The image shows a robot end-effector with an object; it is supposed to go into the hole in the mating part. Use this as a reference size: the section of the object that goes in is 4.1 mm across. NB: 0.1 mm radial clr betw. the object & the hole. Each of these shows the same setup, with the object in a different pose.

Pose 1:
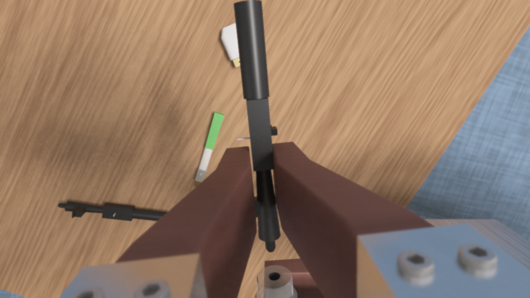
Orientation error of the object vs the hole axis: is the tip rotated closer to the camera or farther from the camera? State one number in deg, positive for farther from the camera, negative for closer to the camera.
0

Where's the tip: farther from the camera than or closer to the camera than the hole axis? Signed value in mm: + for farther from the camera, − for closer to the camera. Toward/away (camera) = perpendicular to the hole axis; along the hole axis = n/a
5.3

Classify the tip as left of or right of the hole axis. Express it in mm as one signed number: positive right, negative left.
-0.4

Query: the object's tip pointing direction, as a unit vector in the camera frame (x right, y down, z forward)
[0.09, 0.95, 0.29]

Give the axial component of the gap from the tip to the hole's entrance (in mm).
8.0

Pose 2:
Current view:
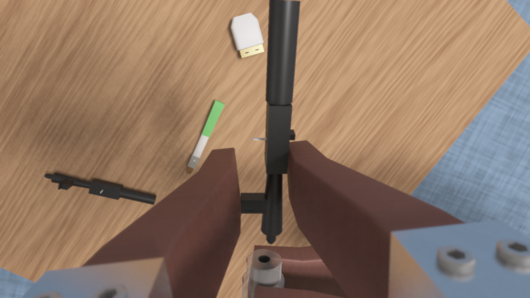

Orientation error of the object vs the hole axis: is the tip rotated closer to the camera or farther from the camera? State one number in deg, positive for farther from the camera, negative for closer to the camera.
10

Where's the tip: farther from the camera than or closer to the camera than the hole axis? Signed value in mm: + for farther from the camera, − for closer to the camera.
8.3

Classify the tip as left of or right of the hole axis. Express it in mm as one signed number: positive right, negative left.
2.4

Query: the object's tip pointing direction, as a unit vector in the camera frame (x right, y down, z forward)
[-0.04, 0.89, 0.45]

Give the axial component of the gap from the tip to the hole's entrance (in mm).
2.3

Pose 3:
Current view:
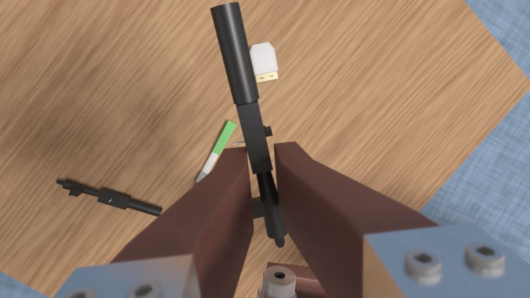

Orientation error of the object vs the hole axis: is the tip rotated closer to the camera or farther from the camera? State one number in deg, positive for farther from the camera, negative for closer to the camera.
11

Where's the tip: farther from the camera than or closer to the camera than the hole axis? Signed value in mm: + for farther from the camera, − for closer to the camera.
-0.7

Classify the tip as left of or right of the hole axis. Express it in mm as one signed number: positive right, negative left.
-1.1

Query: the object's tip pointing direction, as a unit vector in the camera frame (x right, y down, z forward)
[0.21, 0.91, 0.36]

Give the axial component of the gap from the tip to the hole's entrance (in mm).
13.8

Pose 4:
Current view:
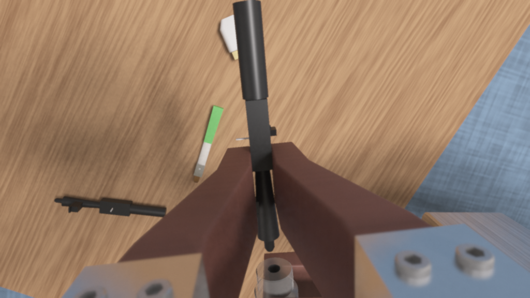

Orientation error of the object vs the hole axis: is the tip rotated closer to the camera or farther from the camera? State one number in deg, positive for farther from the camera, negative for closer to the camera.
1

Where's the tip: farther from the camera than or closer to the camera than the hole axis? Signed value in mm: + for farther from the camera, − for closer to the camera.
8.1

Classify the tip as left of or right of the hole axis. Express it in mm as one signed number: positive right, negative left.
-0.9

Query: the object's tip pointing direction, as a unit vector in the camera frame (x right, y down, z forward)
[0.08, 0.95, 0.30]

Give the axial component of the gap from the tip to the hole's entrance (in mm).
2.5

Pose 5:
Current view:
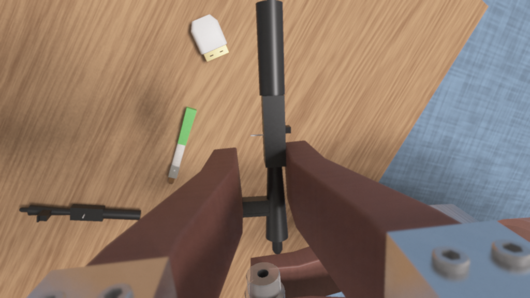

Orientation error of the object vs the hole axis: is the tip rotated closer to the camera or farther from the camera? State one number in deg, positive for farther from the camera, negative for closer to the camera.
-7

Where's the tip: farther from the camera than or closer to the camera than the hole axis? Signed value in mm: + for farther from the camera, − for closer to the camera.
-1.7

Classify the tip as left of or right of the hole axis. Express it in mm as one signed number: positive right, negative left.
6.5

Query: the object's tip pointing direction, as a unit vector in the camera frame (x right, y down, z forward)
[0.04, 0.97, 0.22]

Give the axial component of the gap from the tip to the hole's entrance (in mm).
11.1

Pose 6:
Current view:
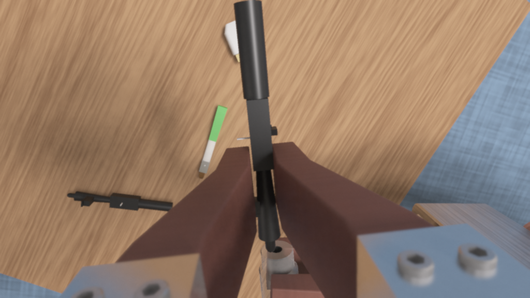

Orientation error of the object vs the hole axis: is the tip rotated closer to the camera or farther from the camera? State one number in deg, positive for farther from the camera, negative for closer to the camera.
0

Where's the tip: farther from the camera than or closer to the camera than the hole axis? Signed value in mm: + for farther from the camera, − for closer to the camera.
-6.2

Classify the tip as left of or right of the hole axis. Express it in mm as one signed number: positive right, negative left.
-2.4

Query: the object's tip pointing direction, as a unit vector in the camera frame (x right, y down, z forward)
[0.09, 0.95, 0.29]

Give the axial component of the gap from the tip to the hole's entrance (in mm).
4.2

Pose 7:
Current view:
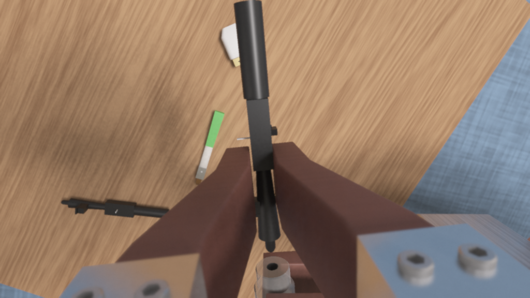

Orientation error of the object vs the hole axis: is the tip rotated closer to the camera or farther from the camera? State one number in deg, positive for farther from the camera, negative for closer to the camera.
0

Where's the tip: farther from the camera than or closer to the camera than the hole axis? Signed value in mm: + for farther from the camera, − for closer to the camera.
0.0

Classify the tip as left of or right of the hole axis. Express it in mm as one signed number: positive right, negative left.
0.0

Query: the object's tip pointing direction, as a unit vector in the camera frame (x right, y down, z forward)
[0.09, 0.95, 0.29]

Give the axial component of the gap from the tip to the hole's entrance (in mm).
7.7

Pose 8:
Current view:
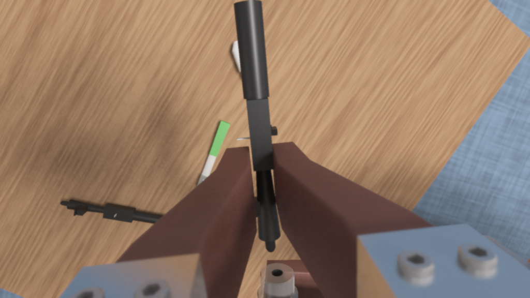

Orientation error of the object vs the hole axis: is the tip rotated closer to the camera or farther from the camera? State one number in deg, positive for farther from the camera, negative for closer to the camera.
3

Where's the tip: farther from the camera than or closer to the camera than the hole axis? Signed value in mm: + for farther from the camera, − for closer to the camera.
-0.2

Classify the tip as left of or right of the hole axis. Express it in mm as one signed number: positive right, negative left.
-2.3

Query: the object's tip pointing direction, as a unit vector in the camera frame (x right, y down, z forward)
[0.09, 0.95, 0.29]

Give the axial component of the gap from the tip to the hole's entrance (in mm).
10.3
